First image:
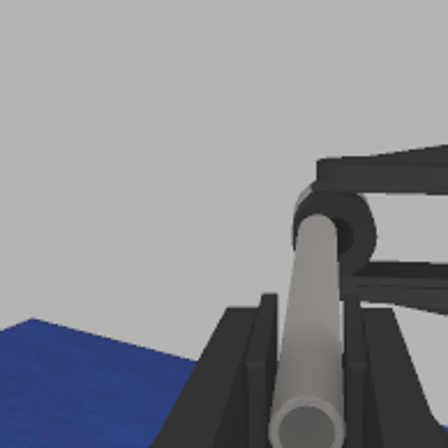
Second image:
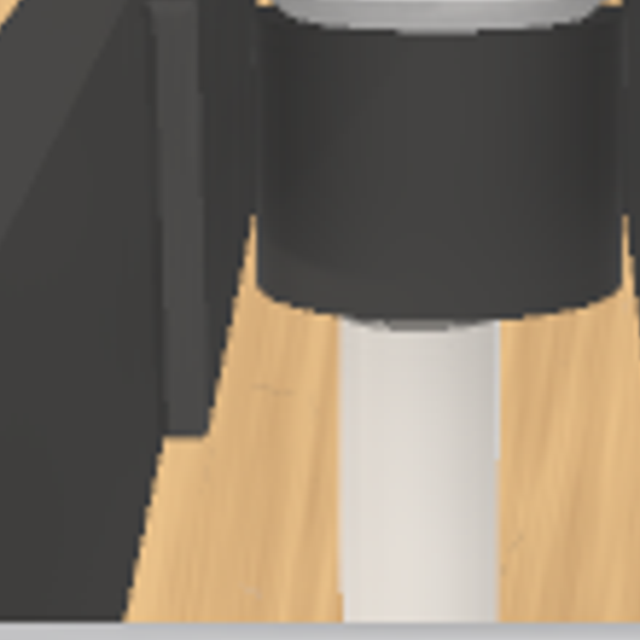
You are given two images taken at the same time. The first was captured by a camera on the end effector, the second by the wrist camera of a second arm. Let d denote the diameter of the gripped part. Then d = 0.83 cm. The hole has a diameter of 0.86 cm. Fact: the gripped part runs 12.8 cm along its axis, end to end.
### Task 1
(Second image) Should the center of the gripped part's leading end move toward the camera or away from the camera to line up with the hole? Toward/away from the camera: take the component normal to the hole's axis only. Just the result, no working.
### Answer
toward

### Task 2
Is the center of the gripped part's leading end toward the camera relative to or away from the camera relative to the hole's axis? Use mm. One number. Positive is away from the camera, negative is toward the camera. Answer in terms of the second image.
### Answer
3.8

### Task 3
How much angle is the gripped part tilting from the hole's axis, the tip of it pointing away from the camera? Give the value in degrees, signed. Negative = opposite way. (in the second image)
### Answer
-0.8
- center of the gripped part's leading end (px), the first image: [317, 233]
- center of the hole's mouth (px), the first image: [334, 236]
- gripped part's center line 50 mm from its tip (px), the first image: [314, 282]
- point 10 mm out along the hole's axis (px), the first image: [335, 245]
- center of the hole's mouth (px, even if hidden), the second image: [439, 280]
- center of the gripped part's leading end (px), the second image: [419, 311]
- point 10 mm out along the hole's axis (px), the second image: [440, 471]
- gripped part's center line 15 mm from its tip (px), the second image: [420, 587]
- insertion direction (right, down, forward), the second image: [0.00, -0.99, -0.12]
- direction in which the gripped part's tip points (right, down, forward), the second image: [0.00, -0.99, -0.13]
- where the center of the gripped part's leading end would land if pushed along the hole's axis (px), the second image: [419, 265]
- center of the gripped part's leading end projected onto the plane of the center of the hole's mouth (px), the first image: [317, 231]

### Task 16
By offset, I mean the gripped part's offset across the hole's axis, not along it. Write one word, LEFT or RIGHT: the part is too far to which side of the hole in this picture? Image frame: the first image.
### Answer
LEFT
